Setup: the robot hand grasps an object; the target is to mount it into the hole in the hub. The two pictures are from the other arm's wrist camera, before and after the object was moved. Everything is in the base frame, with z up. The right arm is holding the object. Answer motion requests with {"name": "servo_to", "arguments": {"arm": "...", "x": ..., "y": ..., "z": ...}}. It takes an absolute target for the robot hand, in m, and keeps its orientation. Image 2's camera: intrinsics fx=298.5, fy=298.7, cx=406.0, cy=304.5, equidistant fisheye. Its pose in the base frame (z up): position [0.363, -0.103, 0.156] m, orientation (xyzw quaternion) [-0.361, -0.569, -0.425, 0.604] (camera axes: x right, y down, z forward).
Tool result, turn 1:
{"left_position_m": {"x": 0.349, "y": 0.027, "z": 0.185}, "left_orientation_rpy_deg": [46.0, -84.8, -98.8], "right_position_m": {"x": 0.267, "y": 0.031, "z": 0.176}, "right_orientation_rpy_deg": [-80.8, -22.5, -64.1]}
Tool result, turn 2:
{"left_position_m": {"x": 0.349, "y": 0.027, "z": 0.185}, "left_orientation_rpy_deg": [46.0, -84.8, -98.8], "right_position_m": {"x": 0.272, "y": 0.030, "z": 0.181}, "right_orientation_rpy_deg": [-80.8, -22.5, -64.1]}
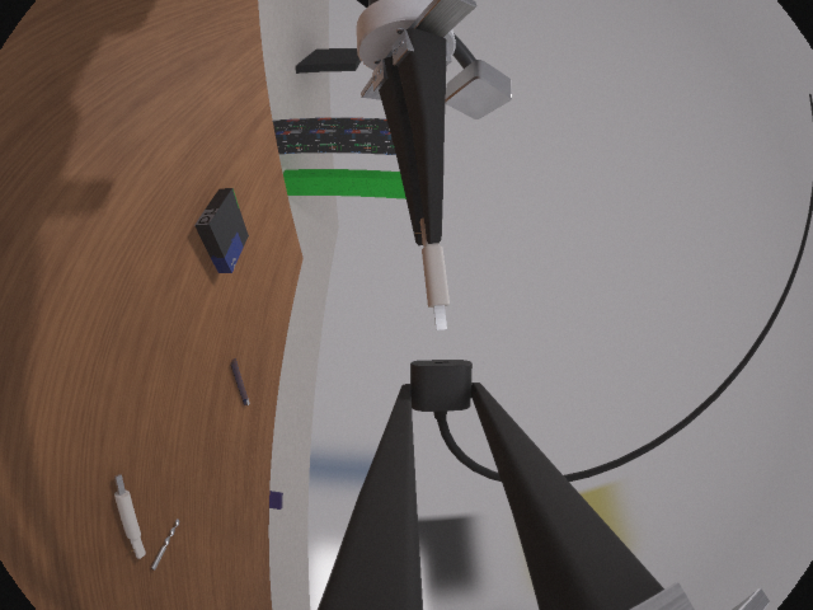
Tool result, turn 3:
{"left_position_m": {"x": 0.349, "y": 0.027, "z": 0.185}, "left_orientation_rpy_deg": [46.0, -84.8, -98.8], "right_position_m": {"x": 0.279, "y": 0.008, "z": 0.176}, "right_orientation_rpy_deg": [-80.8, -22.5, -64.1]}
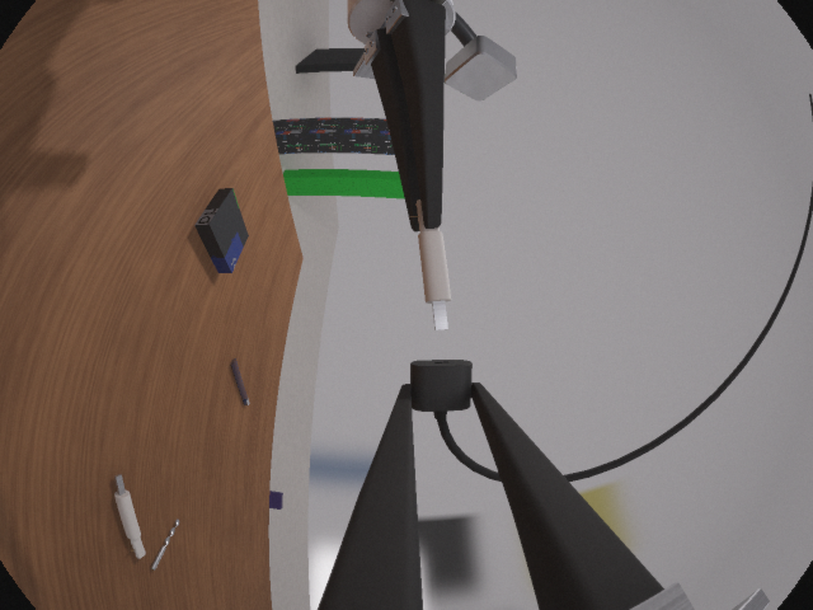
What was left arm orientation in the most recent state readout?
[46.0, -84.8, -98.8]

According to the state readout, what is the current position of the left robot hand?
{"x": 0.349, "y": 0.027, "z": 0.185}
